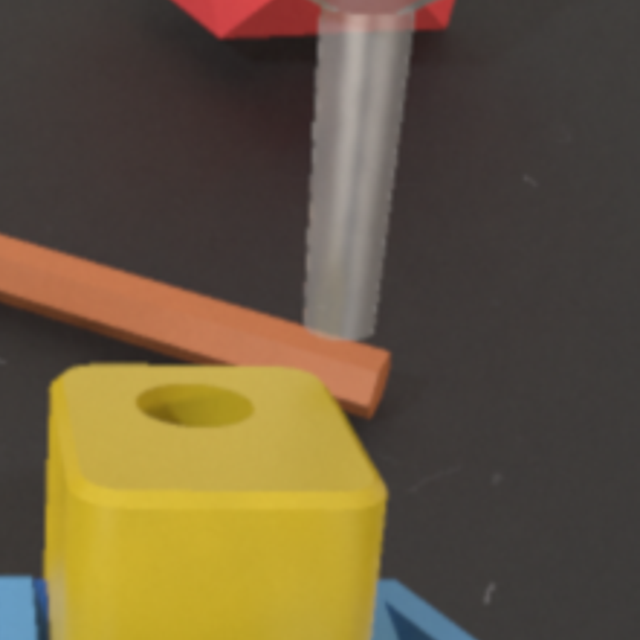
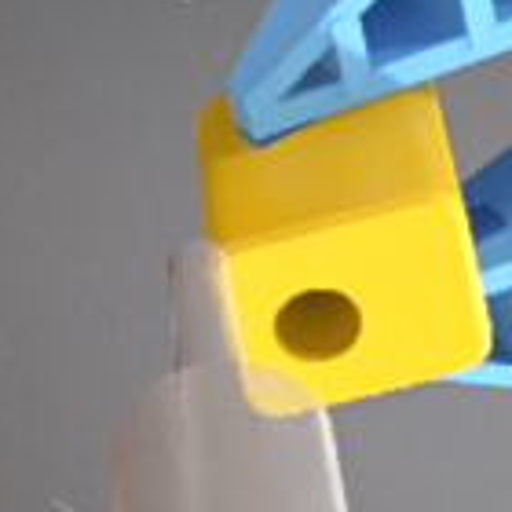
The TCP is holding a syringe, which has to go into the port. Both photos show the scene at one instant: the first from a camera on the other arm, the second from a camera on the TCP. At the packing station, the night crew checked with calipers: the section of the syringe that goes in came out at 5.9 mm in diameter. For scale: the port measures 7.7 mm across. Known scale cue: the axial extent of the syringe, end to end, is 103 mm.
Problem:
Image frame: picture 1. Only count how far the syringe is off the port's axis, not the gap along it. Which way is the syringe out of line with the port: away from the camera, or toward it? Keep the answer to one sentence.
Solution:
It is out of line away from the camera.
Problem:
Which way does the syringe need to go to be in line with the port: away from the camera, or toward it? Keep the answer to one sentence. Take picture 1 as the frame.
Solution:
It needs to go toward the camera.
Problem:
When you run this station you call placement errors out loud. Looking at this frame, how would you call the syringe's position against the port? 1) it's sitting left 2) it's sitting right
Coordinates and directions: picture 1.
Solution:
2
